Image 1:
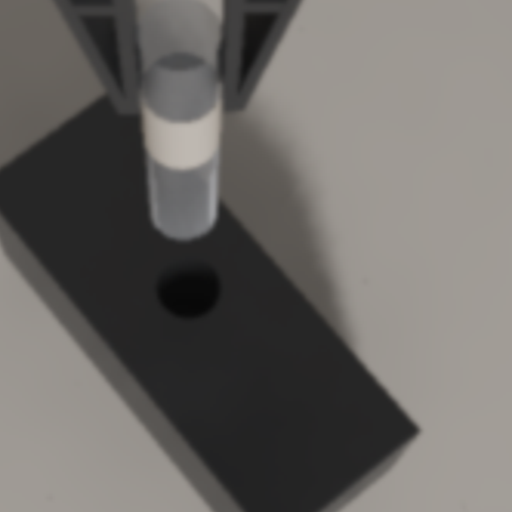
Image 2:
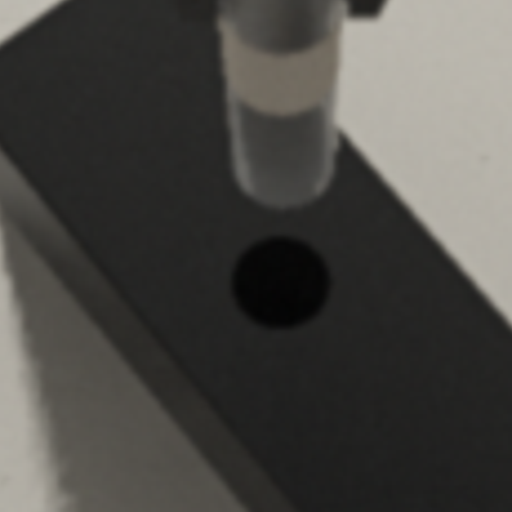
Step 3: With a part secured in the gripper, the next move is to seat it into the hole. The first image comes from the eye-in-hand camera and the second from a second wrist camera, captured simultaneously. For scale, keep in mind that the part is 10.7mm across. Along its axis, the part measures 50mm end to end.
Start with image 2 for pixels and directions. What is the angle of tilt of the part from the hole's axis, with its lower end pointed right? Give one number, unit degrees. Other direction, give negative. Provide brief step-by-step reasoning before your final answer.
Lower end at (283, 164)
30 mm back along its center line: (281, 37)
If it were straight, that would be at (281, 26)
The difference has a component of 0.3 px right
At about 11.09 px/mm, that's 0.3 / 11.09 = 0.0 mm
Its top leans asin(0.0 / 30) = 0° that way
=> 0

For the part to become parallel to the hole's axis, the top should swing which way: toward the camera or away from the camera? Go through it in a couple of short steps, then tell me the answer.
If it were straight, the part would be seen about 24° from end-on
It's seen about 22° from end-on
Its top leans 24 - 22 = 2° toward the camera, so its lower end points away from the camera
=> Away

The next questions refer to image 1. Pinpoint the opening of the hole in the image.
(188, 288)

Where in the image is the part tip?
(183, 211)

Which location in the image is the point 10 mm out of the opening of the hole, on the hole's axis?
(188, 269)

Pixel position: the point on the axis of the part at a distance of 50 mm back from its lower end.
(179, 34)

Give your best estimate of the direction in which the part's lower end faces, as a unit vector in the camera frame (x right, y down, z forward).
[0.00, 0.29, 0.96]

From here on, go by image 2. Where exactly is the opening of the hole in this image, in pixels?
(280, 282)

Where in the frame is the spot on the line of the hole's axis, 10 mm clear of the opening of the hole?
(280, 253)

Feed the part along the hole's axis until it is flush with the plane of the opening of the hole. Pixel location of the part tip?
(286, 283)

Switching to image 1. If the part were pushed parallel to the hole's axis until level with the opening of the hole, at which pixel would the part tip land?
(185, 287)
